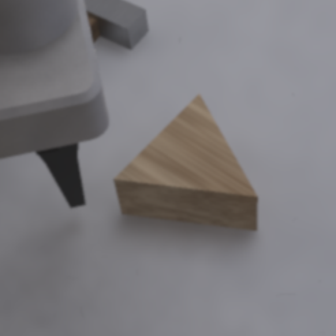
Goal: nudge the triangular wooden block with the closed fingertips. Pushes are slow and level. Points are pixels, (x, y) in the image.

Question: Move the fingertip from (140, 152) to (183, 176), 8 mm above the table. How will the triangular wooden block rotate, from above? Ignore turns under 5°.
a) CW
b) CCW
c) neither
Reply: c
